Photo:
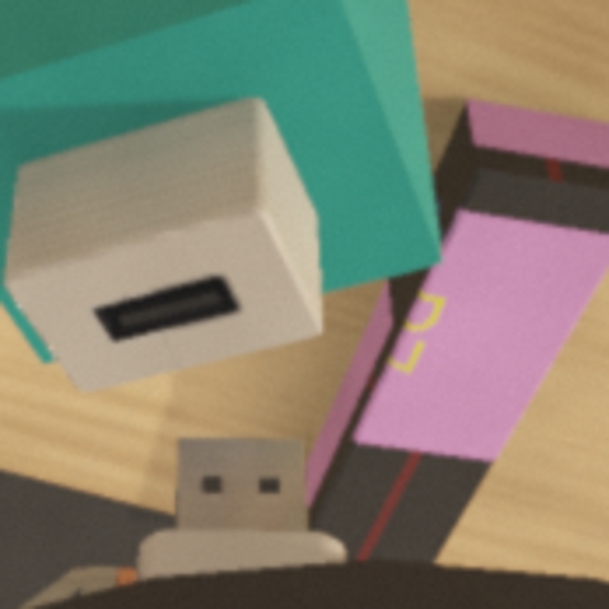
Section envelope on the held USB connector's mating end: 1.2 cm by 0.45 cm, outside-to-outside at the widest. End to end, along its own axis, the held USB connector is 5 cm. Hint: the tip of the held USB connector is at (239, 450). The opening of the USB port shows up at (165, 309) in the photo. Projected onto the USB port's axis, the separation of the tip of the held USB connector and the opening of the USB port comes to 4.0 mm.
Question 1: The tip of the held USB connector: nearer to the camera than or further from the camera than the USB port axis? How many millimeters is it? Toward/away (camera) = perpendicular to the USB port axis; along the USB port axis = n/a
further, 15.4 mm
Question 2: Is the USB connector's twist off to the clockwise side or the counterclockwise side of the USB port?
clockwise
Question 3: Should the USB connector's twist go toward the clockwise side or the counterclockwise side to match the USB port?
counterclockwise
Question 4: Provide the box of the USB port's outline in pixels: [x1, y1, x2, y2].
[90, 273, 241, 343]
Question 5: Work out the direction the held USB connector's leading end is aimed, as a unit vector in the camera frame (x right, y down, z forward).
[0.01, -0.75, 0.66]
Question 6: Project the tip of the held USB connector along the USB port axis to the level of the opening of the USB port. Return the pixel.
(239, 417)
